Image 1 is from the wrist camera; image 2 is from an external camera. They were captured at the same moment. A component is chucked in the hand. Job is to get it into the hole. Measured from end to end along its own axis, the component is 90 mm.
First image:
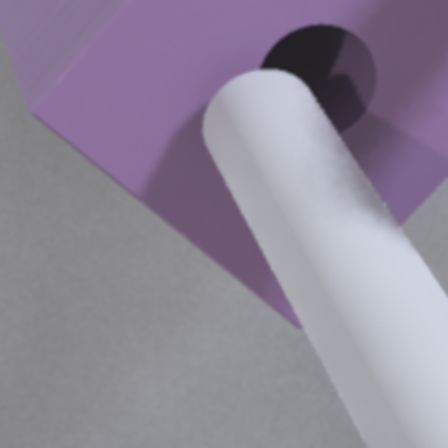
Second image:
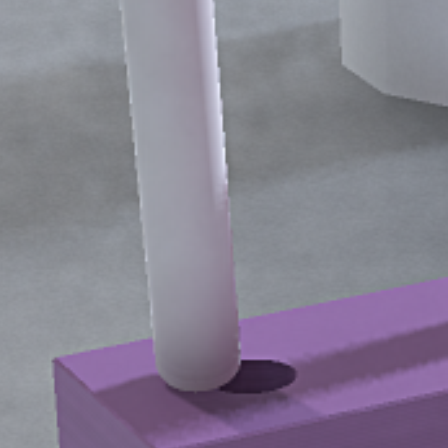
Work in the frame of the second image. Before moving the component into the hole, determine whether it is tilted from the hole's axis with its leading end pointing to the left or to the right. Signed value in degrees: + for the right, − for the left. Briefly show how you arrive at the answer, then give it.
Leading end at (199, 368)
30 mm back along its center line: (180, 159)
If it were straight, that would be at (185, 131)
The difference has a component of 5.8 px to the left
At about 8.56 px/mm, that's 5.8 / 8.56 = 0.7 mm
Its tail end leans asin(0.7 / 30) = 1° that way, so its leading end points to the right
Final answer: +1

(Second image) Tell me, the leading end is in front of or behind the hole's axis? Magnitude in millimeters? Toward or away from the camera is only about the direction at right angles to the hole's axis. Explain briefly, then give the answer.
The second image: leading end at (199, 368), hole at (251, 376)
The first image: leading end at (255, 115), hole at (316, 82)
Let g be the gap along the axis, d the offset away from the second image's camera, and s the offset to the right in the second image
s ≈ -6.3 mm
In the second image it looks 1.3 mm out along the axis: 0.93 g + 0.38 d = 1.3
In the first image it looks -1.5 mm out along the axis: 0.36 g - 0.9 d + 0.26 s = -1.5
Solving: g = 1.3 mm, d = 0.3 mm
Final answer: 0.3 mm behind

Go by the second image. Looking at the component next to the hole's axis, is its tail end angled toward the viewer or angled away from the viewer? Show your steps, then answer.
If it were straight, the component would be seen about 68° from end-on
It's seen about 54° from end-on
Its tail end leans 68 - 54 = 14° toward the viewer, so its leading end points away from the viewer
Final answer: toward
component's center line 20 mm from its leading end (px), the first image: (327, 234)
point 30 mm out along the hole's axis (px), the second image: (239, 139)
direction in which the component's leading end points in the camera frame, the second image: [0.07, 0.75, 0.66]
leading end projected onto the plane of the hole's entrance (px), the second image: (199, 378)
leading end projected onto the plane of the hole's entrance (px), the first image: (252, 111)
